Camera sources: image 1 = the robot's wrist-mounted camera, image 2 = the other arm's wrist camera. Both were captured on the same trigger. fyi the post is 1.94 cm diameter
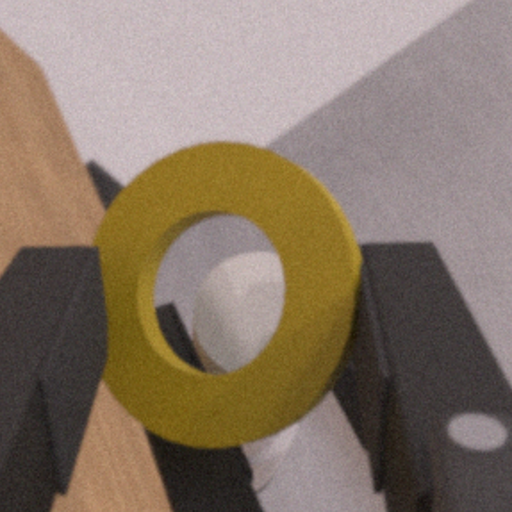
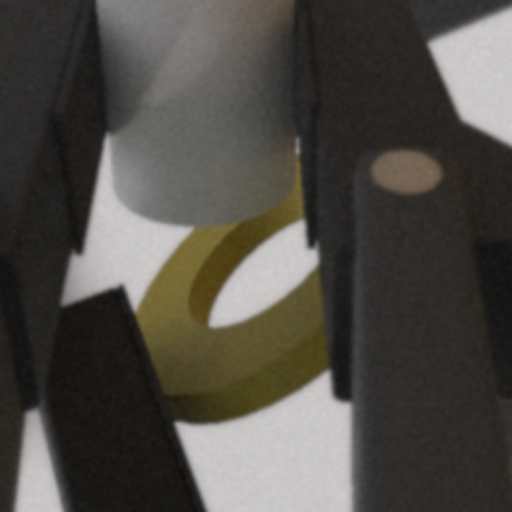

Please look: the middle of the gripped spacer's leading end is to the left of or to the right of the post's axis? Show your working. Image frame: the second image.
Leading end at (263, 253), post at (204, 175)
Gap along the axis ≈ 10.5 mm
Pushed straight on, it lands at (261, 169)
Its miss has a component of 56.9 px to the right
Scale that way ≈ 9.45 px/mm
Offset = 56.9 / 9.45 = 6.0 mm
So: Right
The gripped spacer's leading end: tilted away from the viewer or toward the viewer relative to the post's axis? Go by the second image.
Away
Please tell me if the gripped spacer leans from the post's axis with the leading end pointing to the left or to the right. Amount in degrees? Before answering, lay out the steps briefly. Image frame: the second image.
Leading end at (263, 253)
10 mm back along its center line: (314, 316)
If it were straight, that would be at (265, 328)
The difference has a component of 48.8 px to the right
At about 8.84 px/mm, that's 48.8 / 8.84 = 5.5 mm
Its tail end leans asin(5.5 / 10) = 33° that way, so its leading end points to the left
So: Left, 33°
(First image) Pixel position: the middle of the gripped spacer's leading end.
(222, 295)
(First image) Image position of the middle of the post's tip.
(261, 314)
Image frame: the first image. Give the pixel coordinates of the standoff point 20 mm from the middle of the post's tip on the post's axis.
(275, 255)
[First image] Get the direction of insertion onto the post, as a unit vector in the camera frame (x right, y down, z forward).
[-0.08, 0.36, 0.93]
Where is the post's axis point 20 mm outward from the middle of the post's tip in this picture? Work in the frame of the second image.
(212, 332)
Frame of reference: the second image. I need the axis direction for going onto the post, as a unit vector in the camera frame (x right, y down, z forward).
[-0.02, -0.94, -0.35]
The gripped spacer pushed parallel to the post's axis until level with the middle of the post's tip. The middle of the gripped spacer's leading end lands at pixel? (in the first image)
(219, 323)
